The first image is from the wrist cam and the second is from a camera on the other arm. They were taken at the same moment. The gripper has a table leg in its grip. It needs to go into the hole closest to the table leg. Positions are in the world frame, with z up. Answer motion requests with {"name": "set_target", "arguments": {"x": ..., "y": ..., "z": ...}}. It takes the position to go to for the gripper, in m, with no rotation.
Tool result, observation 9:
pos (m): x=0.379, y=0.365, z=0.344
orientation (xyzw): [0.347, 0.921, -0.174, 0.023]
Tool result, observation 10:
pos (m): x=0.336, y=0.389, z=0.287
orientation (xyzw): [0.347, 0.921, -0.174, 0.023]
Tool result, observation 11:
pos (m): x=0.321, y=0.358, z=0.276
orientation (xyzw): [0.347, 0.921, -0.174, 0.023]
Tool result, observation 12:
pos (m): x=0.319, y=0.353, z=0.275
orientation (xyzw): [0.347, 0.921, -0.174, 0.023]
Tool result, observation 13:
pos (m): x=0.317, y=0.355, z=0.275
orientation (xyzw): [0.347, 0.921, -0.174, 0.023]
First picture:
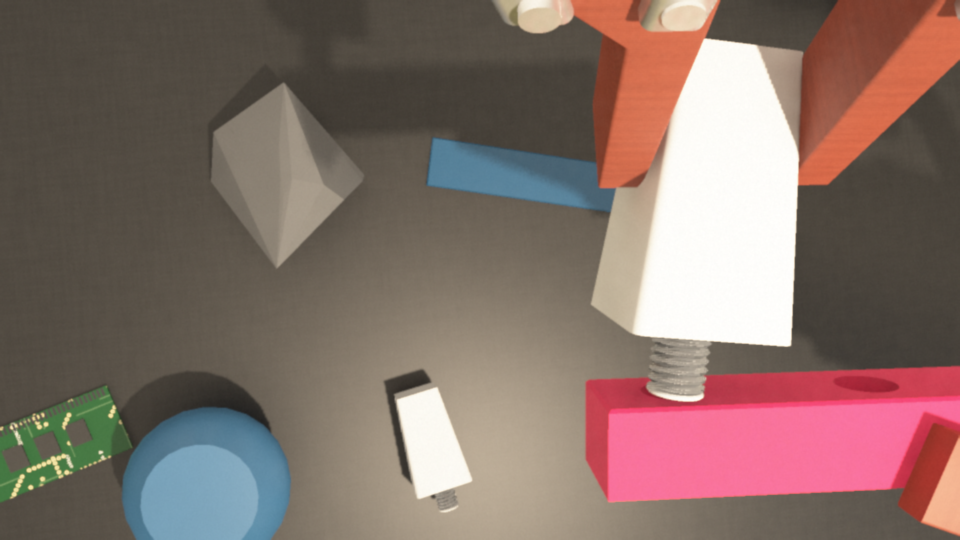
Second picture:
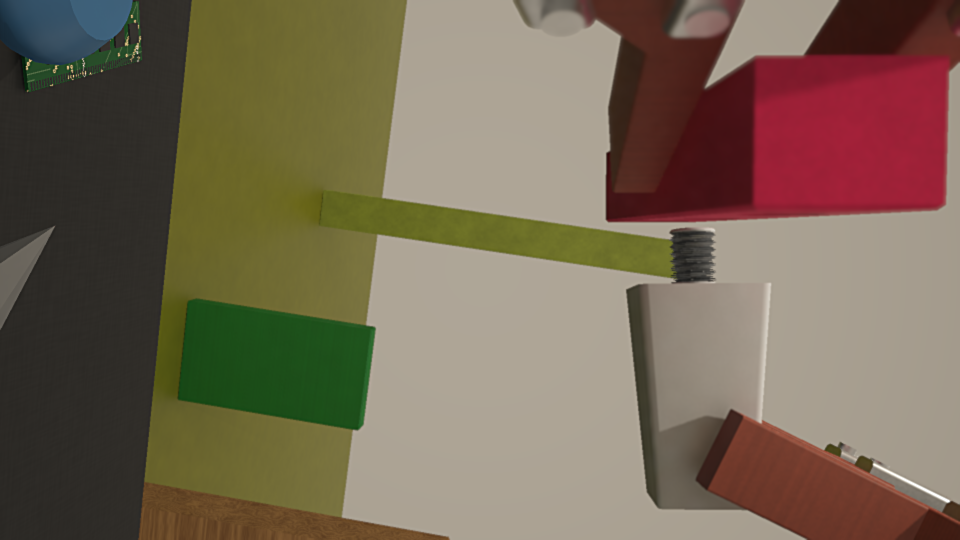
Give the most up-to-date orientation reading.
[0.347, 0.921, -0.174, 0.023]
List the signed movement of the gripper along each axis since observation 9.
x=-0.062, y=-0.010, z=-0.069
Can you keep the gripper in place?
{"name": "set_target", "arguments": {"x": 0.317, "y": 0.355, "z": 0.275}}
